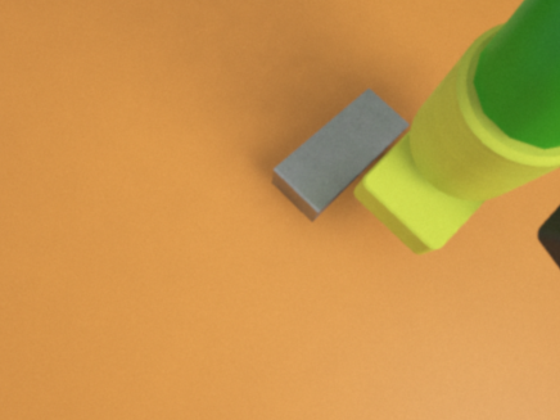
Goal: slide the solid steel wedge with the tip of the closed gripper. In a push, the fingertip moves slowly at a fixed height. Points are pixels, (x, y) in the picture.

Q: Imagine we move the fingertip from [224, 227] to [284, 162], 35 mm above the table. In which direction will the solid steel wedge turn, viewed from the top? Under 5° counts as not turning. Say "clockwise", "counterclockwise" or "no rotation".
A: clockwise
